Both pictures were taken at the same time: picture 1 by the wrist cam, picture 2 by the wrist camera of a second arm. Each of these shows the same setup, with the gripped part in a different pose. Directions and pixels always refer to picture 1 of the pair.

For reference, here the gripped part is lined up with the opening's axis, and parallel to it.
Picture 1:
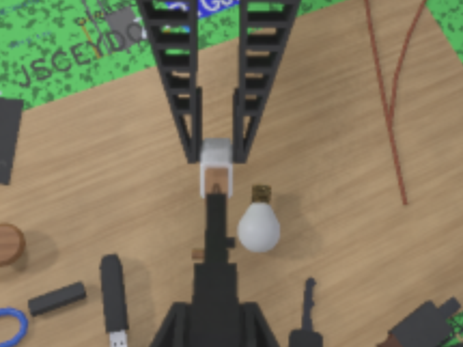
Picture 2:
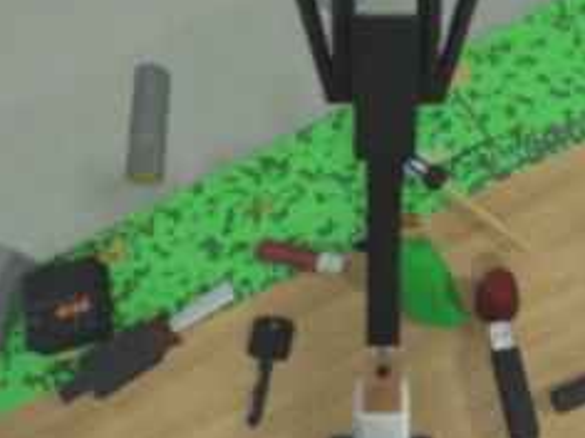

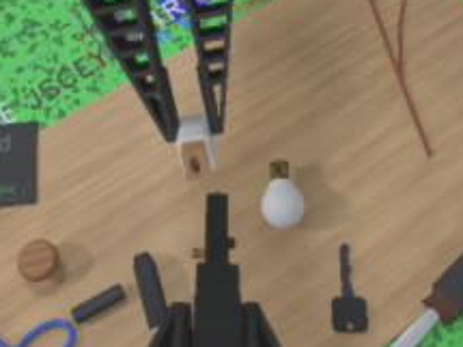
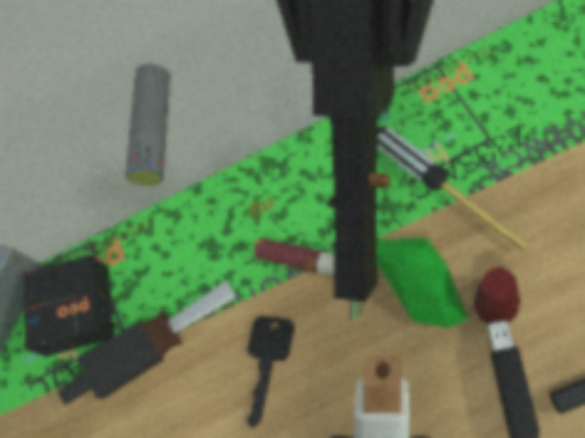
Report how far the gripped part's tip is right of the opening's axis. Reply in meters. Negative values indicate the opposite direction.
0.007

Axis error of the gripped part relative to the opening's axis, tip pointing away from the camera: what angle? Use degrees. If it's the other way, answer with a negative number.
0

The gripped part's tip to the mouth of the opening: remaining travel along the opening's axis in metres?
0.008 m

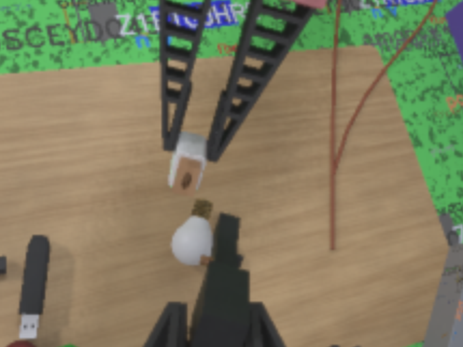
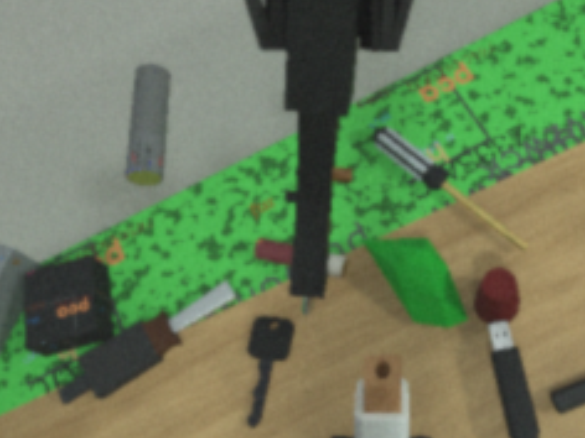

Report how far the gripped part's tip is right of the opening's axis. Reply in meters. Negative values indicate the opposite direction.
0.013

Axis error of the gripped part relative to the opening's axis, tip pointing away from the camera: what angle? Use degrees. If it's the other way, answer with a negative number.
6

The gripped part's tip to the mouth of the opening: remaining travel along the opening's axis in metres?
0.011 m

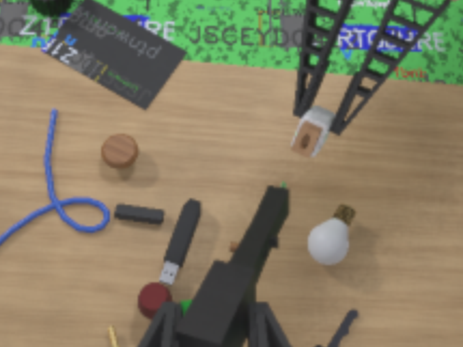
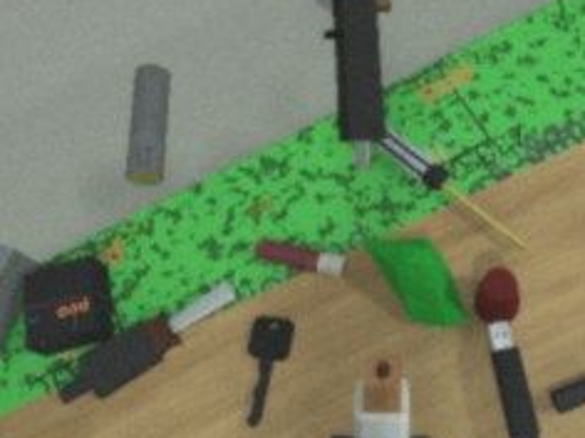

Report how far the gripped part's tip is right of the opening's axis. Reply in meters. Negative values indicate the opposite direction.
0.003

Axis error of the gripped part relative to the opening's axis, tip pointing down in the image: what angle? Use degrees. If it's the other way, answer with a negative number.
-14

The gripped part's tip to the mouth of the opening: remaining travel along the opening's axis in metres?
0.039 m
